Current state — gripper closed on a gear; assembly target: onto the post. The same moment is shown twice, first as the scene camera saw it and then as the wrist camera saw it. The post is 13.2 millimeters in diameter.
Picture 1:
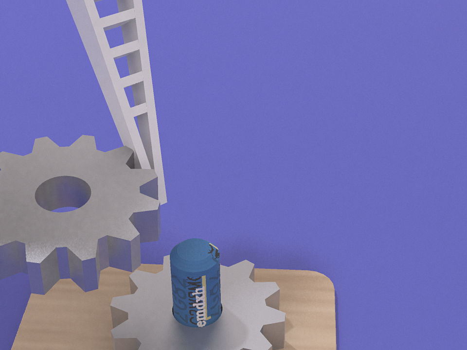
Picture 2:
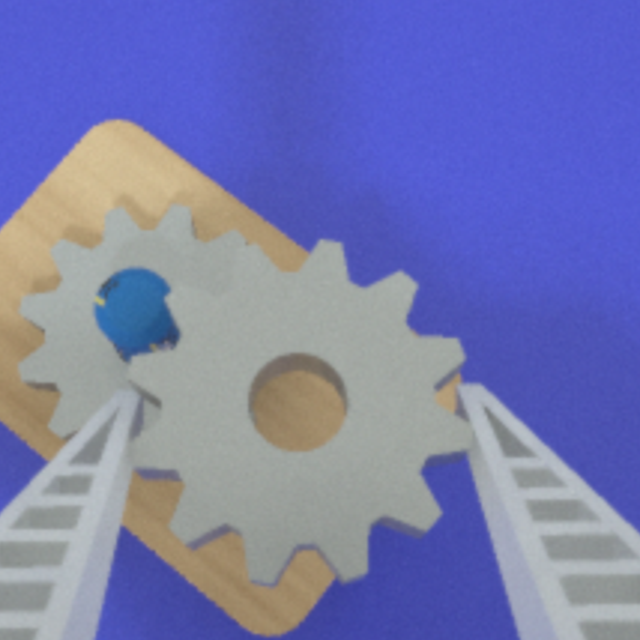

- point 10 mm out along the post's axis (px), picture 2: (123, 289)
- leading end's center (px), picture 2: (298, 417)
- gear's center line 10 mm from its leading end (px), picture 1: (63, 195)
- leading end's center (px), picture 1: (66, 224)
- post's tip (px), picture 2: (132, 303)
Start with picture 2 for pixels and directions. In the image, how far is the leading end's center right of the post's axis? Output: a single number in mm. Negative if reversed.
26.6
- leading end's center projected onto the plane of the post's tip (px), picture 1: (70, 248)
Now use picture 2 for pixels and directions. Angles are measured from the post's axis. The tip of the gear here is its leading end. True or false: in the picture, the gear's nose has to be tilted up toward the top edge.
True
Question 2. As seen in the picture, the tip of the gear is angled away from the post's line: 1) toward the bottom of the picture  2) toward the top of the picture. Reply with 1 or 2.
1
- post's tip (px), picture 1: (194, 249)
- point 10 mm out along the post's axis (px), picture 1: (193, 220)
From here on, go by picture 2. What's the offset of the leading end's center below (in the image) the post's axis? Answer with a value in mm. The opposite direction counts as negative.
19.3
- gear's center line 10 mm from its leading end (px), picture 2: (297, 402)
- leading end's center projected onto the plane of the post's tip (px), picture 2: (298, 423)
